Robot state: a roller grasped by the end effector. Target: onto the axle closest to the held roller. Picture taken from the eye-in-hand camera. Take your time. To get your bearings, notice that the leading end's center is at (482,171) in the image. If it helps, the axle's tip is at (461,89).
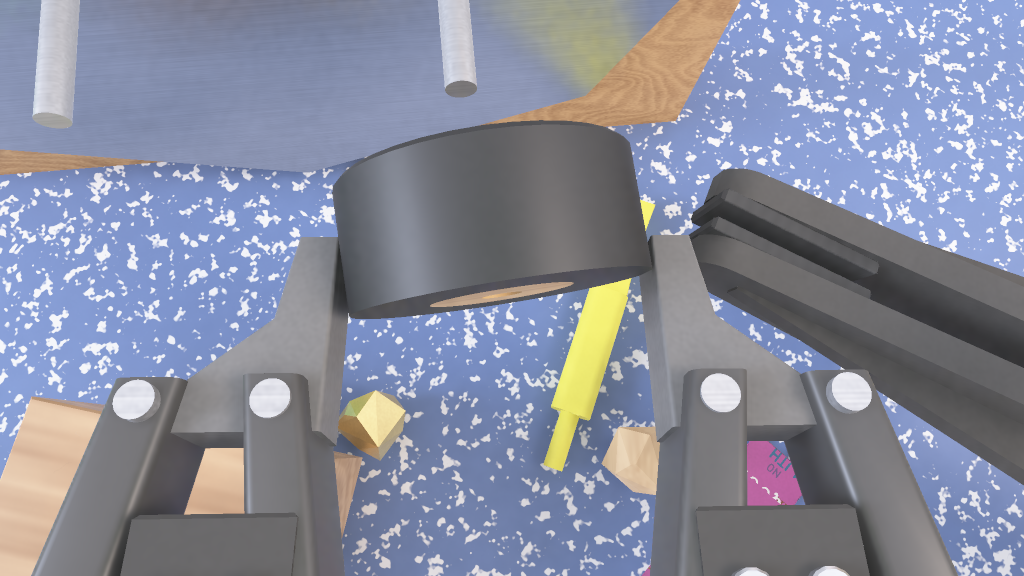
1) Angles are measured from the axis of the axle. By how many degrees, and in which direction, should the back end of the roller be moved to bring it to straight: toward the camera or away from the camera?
9°, toward the camera
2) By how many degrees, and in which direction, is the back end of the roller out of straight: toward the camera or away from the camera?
9°, away from the camera
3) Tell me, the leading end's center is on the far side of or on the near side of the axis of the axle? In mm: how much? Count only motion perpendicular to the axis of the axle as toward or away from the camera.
0.5 mm to the far side
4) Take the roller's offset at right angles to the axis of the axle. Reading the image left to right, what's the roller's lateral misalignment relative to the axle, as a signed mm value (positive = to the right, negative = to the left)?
+1.9 mm
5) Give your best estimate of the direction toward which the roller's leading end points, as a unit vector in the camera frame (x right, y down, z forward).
[-0.16, -0.98, 0.08]
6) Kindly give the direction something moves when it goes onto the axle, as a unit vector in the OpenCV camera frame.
[-0.10, -0.97, 0.23]
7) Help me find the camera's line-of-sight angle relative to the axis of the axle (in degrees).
60
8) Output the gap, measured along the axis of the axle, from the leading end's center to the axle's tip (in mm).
12.4
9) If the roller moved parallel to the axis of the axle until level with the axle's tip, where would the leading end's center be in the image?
(474,90)
